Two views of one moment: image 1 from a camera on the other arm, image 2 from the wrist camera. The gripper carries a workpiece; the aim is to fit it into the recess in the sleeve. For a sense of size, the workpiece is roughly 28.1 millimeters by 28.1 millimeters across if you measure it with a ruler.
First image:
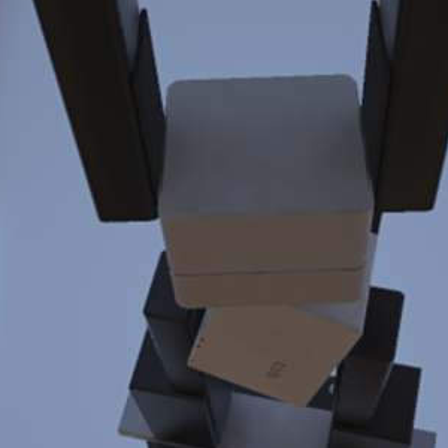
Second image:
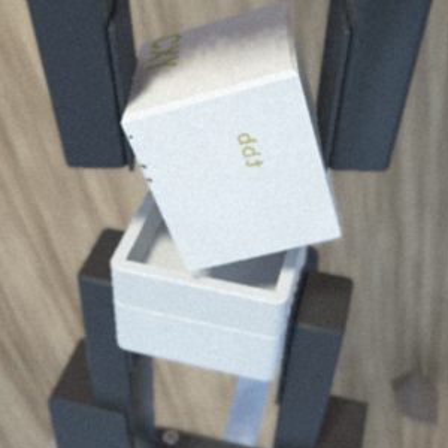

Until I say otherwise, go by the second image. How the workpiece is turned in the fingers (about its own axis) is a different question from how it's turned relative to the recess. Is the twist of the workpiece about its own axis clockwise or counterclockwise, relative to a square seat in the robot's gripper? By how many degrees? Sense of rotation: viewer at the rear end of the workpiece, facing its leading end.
0°

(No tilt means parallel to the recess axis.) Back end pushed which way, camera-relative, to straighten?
Toward the camera.

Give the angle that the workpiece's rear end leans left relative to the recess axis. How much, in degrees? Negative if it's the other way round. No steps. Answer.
20

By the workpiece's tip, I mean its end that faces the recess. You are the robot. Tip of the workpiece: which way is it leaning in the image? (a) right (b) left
a

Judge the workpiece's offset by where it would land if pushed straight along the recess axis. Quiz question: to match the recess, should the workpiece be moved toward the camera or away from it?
Away from it

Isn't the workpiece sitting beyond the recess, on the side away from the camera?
No

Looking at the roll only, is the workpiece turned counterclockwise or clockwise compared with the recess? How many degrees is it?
counterclockwise, 14°

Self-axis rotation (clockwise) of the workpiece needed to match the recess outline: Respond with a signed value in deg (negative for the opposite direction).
14

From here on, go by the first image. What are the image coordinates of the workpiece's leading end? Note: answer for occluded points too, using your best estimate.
(309, 254)

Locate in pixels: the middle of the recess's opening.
(266, 236)

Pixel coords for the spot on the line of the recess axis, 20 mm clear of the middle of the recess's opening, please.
(269, 298)

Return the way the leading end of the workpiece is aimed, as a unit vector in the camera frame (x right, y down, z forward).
[0.33, -0.52, -0.79]

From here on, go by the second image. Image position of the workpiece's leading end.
(262, 211)

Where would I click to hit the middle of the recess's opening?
(218, 226)

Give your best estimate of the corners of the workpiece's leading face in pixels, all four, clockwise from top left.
(199, 188), (324, 157), (336, 238), (193, 270)

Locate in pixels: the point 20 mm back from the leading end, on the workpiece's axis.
(231, 122)

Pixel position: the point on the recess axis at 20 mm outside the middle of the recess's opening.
(223, 143)

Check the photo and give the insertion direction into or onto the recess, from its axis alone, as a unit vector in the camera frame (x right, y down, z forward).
[-0.06, 0.70, 0.71]

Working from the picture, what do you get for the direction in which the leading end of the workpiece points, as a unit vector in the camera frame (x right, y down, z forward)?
[0.29, 0.72, 0.63]

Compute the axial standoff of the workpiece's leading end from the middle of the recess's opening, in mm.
6.5 mm

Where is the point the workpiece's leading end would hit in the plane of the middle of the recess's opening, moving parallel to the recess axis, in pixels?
(259, 236)

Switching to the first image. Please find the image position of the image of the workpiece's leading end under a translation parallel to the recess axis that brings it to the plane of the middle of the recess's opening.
(310, 233)

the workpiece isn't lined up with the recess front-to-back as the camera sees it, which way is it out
back, away from the camera

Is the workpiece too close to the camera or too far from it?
Too far
